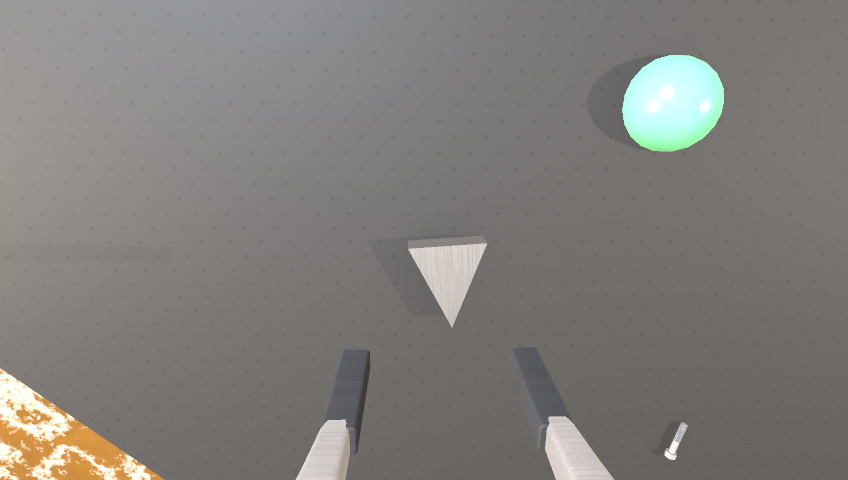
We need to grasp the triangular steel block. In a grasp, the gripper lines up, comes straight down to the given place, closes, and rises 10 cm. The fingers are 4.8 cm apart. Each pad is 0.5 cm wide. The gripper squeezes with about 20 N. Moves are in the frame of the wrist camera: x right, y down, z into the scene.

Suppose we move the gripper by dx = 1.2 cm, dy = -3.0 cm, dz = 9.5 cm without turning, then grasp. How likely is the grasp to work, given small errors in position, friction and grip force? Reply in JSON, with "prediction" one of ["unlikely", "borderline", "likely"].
{"prediction": "borderline"}

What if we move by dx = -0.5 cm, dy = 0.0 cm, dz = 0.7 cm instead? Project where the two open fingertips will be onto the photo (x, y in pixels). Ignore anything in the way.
[358, 354] and [491, 353]

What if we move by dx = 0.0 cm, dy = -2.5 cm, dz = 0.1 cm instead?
[370, 288] and [508, 287]

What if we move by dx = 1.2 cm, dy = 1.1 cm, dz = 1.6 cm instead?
[406, 376] and [532, 374]

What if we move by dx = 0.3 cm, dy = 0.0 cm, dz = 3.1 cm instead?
[386, 340] and [502, 339]
